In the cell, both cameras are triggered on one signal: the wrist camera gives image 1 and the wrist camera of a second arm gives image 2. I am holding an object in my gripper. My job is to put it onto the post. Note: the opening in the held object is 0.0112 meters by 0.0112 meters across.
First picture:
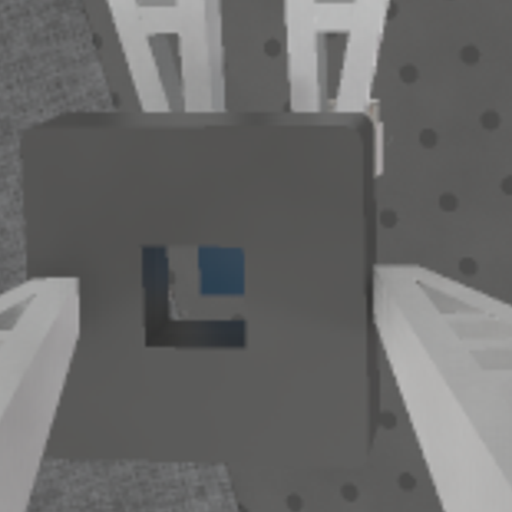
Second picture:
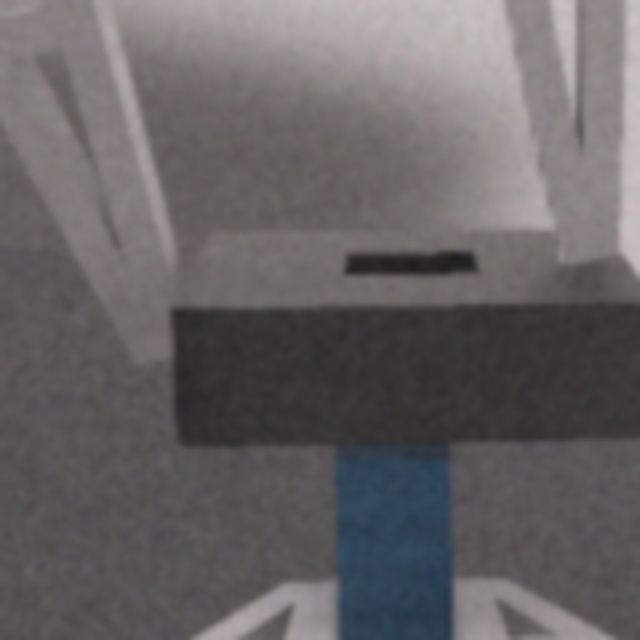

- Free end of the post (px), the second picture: [393, 444]

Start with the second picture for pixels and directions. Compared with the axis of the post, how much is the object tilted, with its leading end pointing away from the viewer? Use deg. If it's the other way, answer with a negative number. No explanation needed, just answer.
0
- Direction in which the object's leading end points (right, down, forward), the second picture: [0.00, 0.97, 0.24]
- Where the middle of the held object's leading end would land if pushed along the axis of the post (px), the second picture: [413, 440]
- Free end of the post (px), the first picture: [239, 254]
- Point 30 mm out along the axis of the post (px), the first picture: [177, 325]
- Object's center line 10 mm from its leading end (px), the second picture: [411, 273]
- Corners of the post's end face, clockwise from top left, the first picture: [197, 213], [279, 213], [282, 296], [199, 295]
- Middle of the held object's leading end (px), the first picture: [215, 272]
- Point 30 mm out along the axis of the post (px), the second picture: [387, 95]

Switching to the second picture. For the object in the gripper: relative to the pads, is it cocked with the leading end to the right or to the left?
Left

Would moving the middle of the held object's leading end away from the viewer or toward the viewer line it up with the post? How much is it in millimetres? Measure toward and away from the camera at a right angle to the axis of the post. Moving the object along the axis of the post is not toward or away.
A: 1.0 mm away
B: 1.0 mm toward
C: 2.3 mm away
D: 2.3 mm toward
B
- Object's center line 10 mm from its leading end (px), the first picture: [195, 295]
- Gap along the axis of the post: 4.8 mm
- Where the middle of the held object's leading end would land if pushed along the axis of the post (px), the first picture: [224, 263]
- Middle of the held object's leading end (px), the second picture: [413, 387]

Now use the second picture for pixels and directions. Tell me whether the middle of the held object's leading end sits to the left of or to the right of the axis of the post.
Right

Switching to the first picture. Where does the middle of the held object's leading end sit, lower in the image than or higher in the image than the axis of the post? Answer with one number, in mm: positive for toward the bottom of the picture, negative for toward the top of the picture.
+1.0

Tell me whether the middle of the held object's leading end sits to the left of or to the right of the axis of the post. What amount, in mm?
Left, 1.8 mm

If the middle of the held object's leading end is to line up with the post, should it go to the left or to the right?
Right
